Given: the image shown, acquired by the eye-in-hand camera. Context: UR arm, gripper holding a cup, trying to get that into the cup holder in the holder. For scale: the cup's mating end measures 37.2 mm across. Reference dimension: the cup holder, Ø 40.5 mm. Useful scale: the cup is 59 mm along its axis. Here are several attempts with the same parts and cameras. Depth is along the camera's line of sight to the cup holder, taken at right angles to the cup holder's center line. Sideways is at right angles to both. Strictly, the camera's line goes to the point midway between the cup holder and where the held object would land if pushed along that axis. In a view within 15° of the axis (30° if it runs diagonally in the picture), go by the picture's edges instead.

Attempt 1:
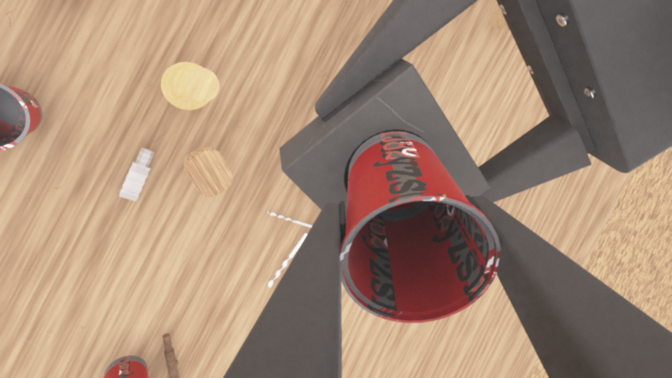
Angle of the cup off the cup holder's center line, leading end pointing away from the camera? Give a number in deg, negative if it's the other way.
6
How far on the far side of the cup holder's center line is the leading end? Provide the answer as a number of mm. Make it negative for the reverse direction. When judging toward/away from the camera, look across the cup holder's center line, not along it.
-1.9
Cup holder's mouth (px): (390, 174)

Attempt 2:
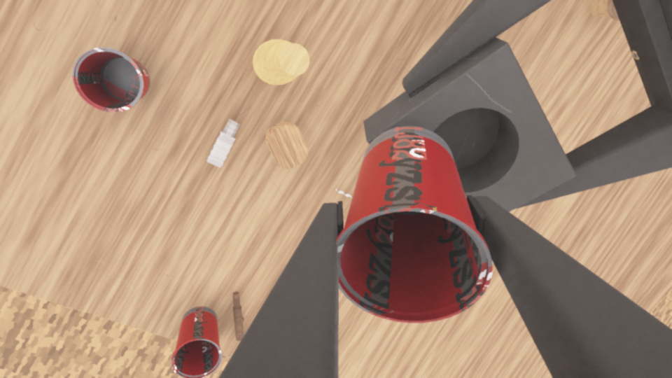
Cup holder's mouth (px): (471, 152)

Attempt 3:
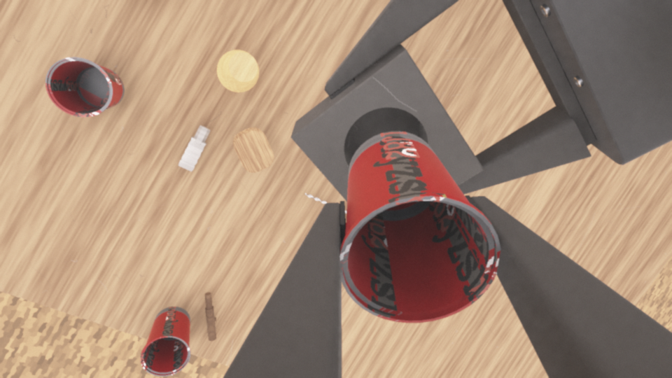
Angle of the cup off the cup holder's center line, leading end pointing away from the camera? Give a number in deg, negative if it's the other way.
0
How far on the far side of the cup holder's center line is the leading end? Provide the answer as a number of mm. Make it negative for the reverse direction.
0.0
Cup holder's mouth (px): (385, 148)

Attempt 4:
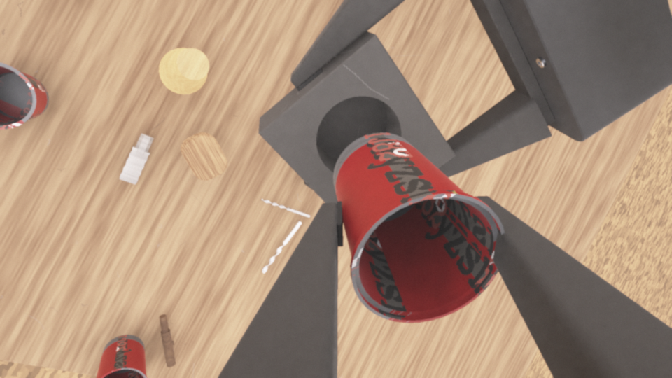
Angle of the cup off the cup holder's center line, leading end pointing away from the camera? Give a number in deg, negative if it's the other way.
0
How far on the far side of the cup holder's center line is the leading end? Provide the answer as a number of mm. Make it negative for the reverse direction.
7.3
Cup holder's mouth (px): (359, 139)

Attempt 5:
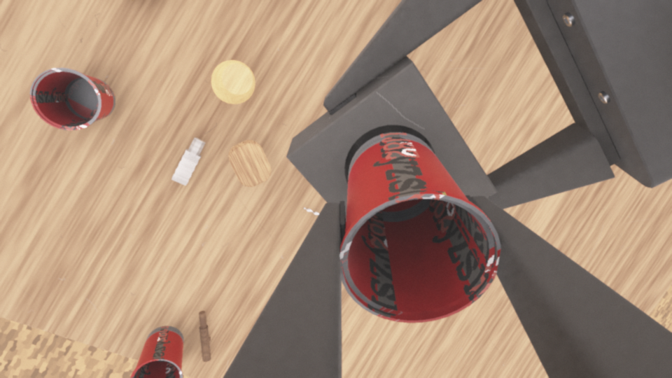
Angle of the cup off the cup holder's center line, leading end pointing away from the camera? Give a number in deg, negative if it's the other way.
0
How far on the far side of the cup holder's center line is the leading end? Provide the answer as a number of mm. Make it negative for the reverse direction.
-1.3
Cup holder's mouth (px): (390, 169)

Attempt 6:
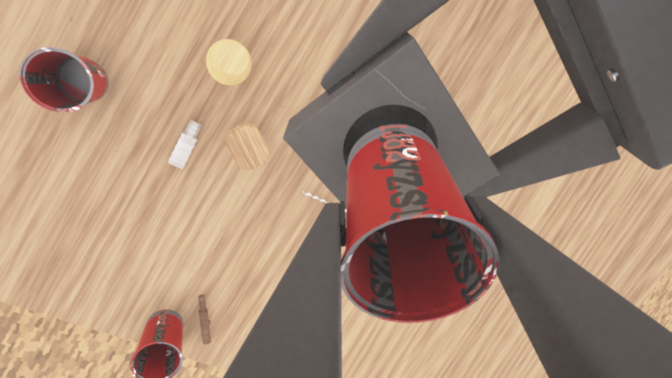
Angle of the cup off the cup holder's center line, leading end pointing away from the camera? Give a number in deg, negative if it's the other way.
-6
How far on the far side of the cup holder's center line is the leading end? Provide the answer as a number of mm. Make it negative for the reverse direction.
2.7
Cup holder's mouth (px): (390, 150)
